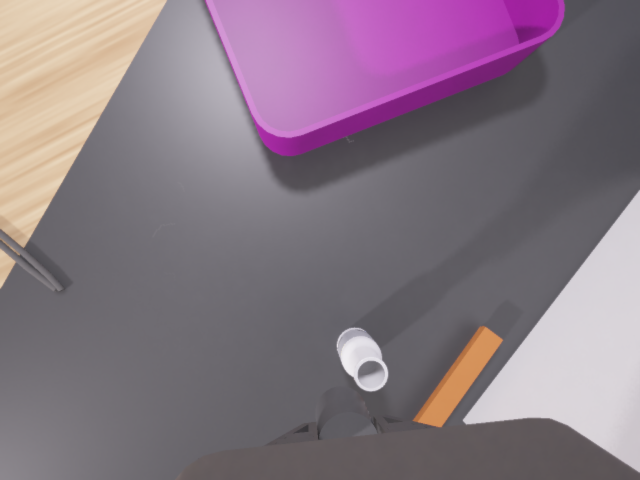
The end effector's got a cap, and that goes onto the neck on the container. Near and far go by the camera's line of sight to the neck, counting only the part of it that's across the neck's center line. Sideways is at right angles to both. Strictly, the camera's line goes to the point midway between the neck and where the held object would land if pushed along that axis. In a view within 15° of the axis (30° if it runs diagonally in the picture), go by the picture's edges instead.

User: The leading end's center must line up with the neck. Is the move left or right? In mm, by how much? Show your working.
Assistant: Leading end at [340, 411], neck at [371, 374]
Gap along the axis ≈ 8.8 mm
Pushed straight on, it lands at [338, 402]
Its miss has a component of 40.8 px left
Scale that way ≈ 2.62 px/mm
Offset = 40.8 / 2.62 = 15.6 mm
Answer: 15.6 mm right
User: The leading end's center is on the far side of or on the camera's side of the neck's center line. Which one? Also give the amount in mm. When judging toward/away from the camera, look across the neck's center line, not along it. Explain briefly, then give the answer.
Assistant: Leading end at [340, 411], neck at [371, 374]
Gap along the axis ≈ 8.8 mm
Pushed straight on, it lands at [338, 402]
Its miss has a component of 13.0 px away from the camera
Scale that way ≈ 2.62 px/mm
Offset = 13.0 / 2.62 = 5.0 mm
Answer: 5.0 mm to the far side
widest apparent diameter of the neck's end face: 34 px
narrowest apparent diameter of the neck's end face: 33 px
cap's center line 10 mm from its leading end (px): [343, 423]
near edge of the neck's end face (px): [364, 358]
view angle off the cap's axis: 23°
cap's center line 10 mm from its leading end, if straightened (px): [343, 423]
